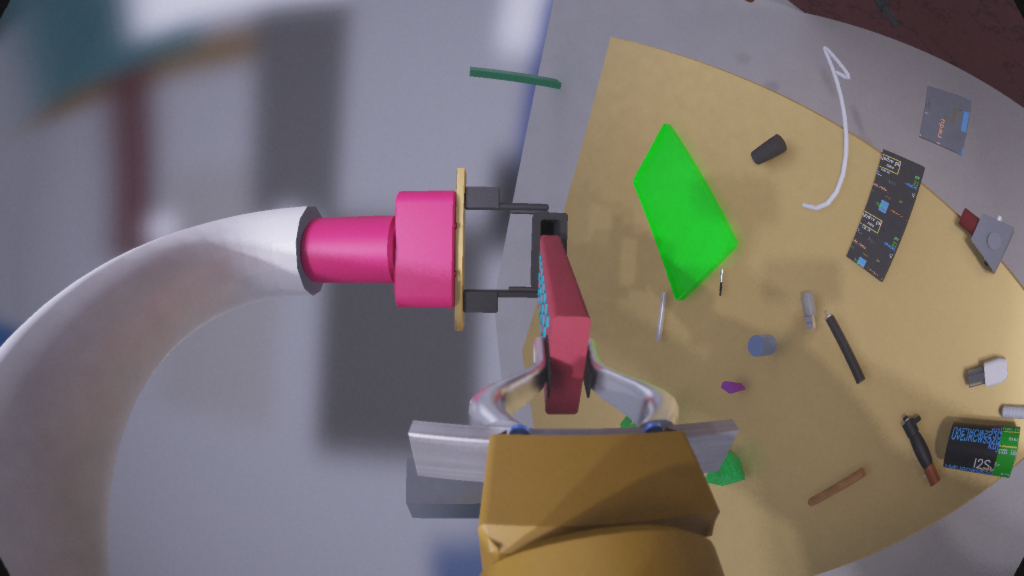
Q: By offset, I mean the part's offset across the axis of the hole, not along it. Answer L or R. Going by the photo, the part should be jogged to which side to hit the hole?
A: R

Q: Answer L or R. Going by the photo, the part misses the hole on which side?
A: L

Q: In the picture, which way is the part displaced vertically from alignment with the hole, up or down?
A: Down

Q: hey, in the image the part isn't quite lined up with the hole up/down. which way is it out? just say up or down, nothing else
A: down

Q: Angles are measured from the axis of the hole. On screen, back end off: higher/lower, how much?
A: Lower, 16°

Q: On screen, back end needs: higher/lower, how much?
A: Higher, 16°
